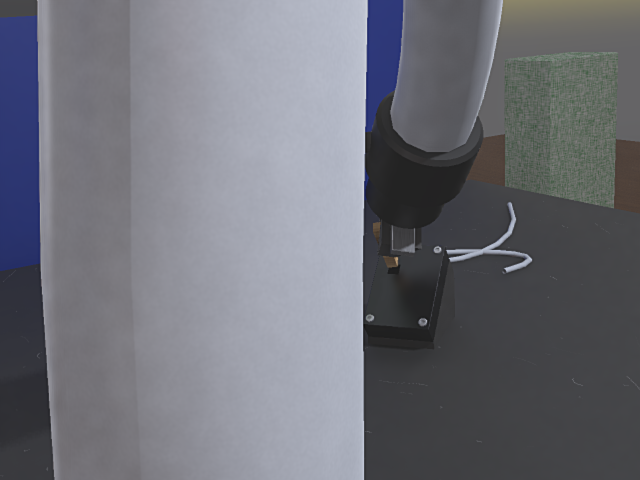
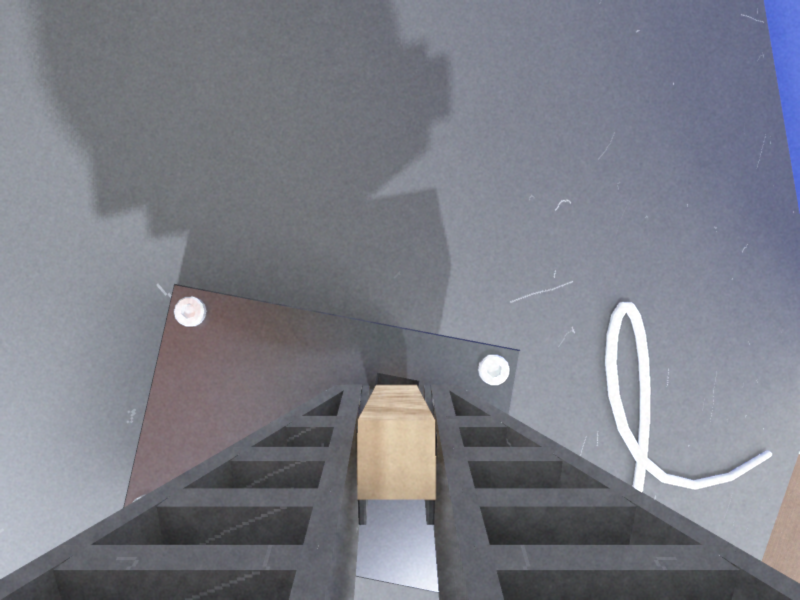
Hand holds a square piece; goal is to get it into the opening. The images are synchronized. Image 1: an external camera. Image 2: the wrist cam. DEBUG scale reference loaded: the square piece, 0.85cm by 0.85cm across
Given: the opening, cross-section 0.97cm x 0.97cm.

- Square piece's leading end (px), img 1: (392, 262)
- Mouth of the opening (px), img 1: (394, 269)
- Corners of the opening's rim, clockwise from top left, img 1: (389, 264), (400, 264), (398, 274), (387, 273)
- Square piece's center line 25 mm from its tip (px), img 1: (385, 245)
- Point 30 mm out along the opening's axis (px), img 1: (385, 249)
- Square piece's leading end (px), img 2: (396, 406)
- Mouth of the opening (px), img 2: (394, 398)
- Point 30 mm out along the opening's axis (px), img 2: (393, 415)
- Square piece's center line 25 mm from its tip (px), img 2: (396, 424)
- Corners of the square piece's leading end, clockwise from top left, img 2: (376, 385), (416, 385), (416, 427), (375, 427)
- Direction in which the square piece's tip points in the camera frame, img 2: [0.00, 0.08, 1.00]
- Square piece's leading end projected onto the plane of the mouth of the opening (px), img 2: (396, 401)
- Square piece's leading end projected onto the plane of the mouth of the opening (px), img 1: (395, 268)

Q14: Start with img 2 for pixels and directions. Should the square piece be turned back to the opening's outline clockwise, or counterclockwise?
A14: clockwise

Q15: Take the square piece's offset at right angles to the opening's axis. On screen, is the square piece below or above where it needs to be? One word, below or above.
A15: below

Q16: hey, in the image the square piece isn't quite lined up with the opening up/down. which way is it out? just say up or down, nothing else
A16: down

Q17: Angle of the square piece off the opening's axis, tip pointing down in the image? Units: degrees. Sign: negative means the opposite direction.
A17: 0
